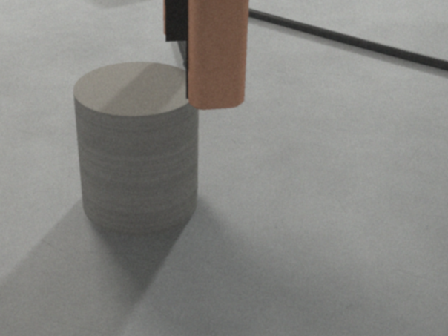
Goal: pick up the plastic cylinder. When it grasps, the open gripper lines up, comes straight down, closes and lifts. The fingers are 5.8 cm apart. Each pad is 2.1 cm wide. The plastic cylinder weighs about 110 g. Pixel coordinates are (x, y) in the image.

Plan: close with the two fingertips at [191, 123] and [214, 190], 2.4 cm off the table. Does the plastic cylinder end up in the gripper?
No.
